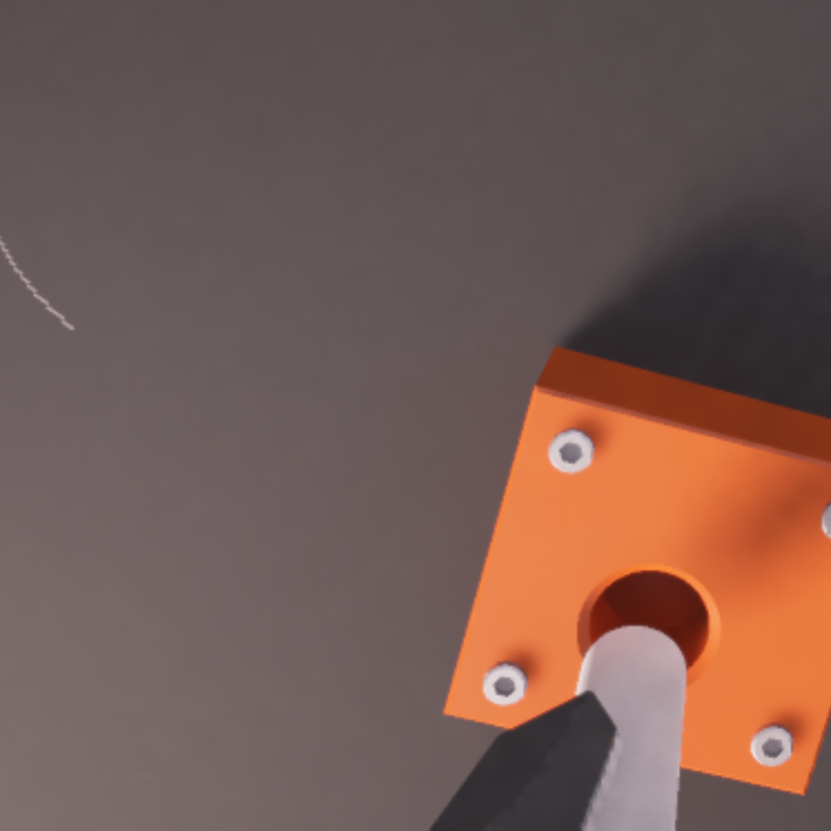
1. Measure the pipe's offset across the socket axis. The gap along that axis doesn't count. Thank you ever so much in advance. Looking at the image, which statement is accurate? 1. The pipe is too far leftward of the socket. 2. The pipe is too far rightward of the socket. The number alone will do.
1

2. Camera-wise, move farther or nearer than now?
Nearer

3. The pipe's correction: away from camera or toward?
Toward the camera.
